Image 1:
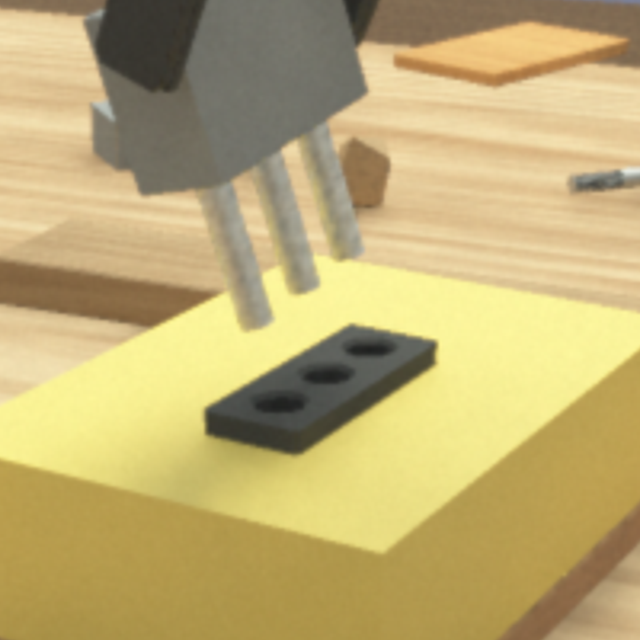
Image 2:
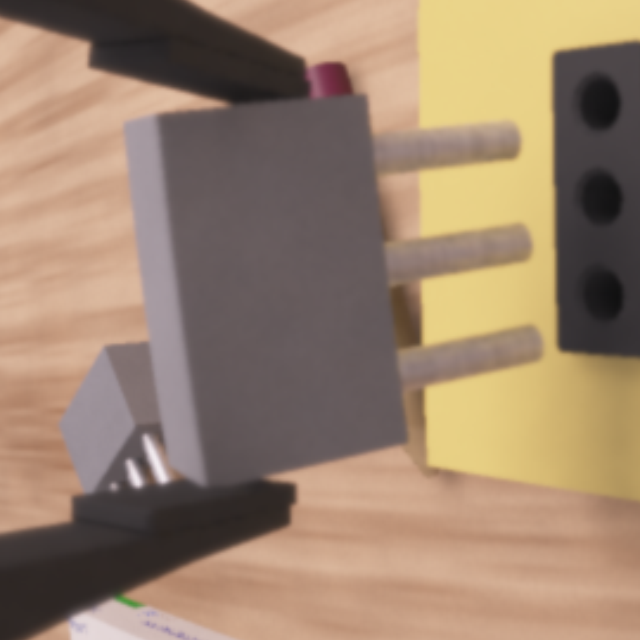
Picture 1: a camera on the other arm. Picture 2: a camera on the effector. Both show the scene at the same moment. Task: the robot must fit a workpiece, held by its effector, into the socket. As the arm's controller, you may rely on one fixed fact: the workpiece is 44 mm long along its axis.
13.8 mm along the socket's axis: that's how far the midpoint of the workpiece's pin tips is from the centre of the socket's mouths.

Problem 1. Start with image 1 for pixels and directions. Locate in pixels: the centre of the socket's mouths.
(326, 373)
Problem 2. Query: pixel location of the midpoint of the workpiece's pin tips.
(304, 289)
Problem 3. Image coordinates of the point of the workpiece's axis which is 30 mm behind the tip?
(239, 75)
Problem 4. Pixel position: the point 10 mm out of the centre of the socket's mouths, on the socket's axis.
(325, 305)
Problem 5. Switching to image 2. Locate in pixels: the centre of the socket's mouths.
(598, 200)
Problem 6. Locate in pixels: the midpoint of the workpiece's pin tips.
(522, 242)
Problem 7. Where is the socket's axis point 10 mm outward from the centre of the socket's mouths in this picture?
(544, 200)
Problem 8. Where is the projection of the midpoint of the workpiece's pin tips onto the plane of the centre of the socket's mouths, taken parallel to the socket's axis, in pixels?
(597, 239)
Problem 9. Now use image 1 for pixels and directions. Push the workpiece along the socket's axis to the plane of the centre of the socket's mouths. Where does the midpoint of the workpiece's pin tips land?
(306, 384)
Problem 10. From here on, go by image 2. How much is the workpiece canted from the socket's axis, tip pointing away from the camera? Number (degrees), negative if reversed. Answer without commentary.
-14.6
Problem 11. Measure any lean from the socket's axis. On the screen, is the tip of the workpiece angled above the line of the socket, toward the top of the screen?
Yes
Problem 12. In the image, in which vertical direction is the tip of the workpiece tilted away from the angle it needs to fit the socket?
Up
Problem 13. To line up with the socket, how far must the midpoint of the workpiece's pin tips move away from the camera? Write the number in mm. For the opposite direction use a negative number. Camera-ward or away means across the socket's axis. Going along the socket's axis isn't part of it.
-0.3
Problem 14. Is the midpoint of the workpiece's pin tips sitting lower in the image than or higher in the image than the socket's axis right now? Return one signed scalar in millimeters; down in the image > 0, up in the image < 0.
4.9
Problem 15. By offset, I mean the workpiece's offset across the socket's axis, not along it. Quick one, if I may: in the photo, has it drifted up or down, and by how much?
Down, 4.9 mm
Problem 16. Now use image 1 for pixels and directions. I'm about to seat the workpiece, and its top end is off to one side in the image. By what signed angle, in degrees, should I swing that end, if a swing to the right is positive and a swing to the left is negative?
15.7°
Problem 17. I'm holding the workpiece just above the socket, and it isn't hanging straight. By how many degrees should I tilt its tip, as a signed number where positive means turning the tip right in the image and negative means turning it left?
-15.7°
